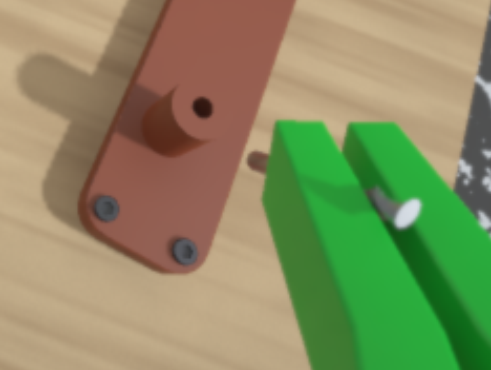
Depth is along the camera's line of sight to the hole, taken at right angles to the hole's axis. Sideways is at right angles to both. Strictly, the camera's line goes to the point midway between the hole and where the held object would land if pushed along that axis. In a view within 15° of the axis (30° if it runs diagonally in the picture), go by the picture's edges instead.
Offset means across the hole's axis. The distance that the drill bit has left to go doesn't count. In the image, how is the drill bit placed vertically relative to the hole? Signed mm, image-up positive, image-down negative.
-13 mm

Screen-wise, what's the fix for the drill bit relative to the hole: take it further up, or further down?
Take it further up on the screen.

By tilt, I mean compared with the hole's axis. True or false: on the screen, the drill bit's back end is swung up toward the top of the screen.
False

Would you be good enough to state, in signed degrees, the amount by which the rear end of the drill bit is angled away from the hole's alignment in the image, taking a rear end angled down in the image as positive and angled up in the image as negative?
+9°

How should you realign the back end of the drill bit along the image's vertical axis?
Tilt it up

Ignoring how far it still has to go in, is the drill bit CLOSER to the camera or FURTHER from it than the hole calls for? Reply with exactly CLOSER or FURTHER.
CLOSER

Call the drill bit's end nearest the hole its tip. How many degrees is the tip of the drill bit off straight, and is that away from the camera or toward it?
13°, away from the camera

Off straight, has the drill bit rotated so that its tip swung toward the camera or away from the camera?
Away from the camera
